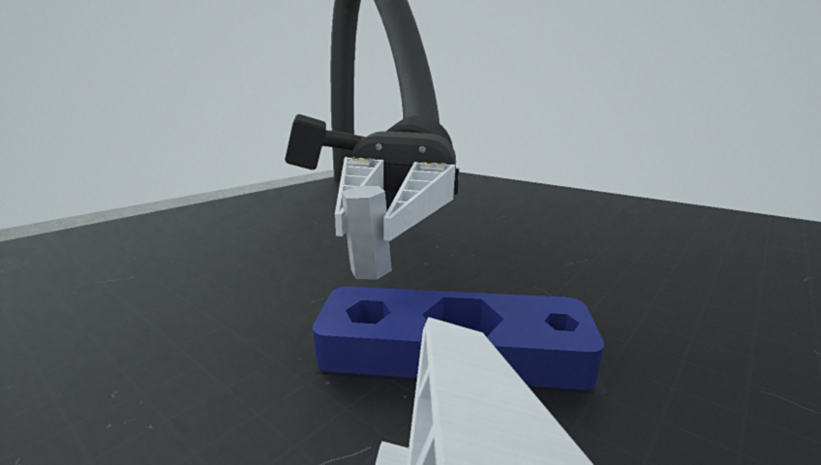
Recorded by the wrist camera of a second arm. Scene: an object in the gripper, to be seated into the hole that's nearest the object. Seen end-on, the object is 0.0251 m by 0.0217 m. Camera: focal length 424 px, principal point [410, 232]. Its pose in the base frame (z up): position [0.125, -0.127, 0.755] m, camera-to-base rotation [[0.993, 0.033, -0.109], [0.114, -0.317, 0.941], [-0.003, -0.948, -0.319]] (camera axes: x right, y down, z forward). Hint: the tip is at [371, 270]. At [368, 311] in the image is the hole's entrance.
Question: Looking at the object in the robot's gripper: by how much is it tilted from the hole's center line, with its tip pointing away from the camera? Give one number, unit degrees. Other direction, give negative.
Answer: 0

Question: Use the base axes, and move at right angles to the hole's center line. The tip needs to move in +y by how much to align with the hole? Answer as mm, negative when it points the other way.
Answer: 0.1

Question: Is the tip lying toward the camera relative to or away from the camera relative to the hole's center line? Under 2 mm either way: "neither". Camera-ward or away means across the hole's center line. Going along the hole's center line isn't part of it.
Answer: neither

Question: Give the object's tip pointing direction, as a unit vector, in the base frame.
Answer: [0.05, 0.08, -1.00]

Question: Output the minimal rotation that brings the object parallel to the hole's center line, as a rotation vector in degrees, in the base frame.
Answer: [0, 3, 0]

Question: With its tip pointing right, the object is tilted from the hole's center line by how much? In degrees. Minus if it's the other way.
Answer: 3

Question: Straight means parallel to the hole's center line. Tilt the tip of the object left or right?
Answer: Left

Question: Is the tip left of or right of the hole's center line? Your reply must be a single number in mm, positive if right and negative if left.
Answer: 3.3
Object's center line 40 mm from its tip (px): [364, 207]
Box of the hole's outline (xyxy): [346, 300, 390, 323]
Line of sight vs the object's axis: 63 deg
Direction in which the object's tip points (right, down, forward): [0.06, 0.92, 0.39]
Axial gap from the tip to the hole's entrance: 29.3 mm
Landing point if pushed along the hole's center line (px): [373, 311]
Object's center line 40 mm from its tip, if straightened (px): [367, 207]
